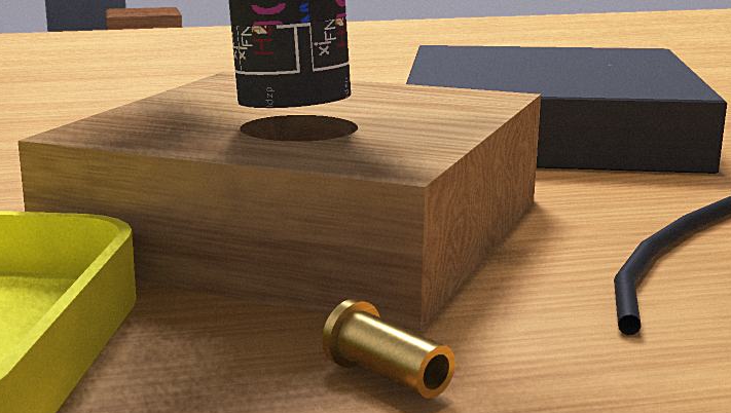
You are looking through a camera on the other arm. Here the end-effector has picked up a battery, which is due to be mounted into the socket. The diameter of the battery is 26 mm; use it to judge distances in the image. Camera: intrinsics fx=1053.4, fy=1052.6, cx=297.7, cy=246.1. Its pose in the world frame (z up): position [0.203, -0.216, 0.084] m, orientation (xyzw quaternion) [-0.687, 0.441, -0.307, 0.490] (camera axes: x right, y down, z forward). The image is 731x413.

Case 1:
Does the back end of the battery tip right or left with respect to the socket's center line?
Left
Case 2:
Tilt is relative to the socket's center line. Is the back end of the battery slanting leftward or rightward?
It slants leftward.
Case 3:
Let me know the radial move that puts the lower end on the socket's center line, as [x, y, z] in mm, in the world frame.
[0.6, -0.8, 0.0]
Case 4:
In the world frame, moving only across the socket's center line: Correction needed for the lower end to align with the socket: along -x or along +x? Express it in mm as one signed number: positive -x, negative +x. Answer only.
-1
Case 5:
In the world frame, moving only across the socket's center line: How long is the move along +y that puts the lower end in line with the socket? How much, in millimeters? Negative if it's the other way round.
-1
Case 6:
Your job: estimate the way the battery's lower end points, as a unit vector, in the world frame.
[-0.03, -0.09, -1.00]
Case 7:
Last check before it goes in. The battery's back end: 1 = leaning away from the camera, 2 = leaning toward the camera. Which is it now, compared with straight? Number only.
1
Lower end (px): (294, 99)
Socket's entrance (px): (298, 127)
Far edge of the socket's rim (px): (298, 114)
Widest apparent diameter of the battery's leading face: 113 px
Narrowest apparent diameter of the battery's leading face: 16 px
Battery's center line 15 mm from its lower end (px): (289, 33)
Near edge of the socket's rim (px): (299, 141)
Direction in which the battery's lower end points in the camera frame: [0.07, 0.96, 0.27]
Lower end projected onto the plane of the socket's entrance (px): (294, 127)
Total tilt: 5 degrees
